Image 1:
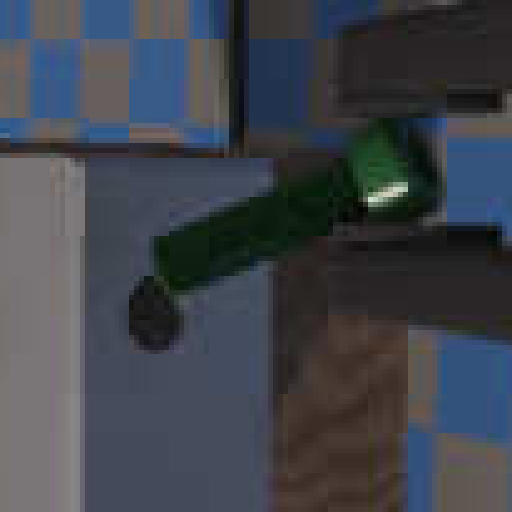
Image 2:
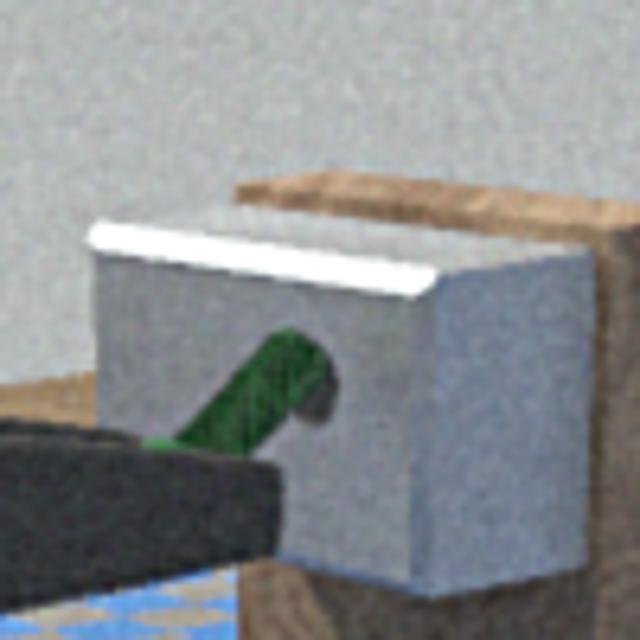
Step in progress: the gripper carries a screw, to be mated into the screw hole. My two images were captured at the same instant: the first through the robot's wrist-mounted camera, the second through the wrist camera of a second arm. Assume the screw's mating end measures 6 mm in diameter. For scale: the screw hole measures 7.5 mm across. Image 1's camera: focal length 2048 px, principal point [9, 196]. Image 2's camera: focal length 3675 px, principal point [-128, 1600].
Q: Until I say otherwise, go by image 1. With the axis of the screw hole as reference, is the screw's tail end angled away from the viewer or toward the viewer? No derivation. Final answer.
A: Away
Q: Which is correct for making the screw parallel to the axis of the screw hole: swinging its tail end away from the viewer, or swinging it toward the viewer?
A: Toward
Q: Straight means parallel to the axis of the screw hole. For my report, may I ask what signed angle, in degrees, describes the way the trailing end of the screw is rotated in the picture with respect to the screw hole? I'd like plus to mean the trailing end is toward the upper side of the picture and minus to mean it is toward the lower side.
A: +23°
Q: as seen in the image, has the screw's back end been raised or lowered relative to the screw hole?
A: it's been raised.
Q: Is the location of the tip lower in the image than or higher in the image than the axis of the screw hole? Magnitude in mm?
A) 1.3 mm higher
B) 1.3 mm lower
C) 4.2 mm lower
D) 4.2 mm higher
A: D
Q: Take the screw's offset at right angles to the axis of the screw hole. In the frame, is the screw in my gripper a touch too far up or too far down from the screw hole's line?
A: up
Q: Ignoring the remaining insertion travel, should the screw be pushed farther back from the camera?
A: Yes.
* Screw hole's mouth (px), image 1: [157, 312]
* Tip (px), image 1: [167, 267]
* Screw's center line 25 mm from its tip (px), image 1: [410, 164]
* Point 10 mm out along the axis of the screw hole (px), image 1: [229, 318]
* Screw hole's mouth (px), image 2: [311, 384]
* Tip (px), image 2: [295, 358]
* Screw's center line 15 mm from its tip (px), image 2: [211, 449]
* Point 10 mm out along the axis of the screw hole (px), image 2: [218, 400]
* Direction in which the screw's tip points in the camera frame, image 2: [0.52, -0.67, 0.53]
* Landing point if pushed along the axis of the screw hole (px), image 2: [344, 350]
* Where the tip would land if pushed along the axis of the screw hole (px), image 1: [130, 265]
